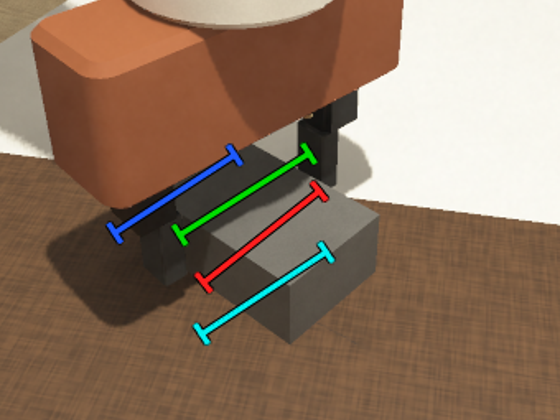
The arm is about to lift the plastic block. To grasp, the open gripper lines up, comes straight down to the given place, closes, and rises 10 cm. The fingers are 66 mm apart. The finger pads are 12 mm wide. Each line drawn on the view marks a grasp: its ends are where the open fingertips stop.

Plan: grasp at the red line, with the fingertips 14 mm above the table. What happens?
It's held firmly, and lifts cleanly.
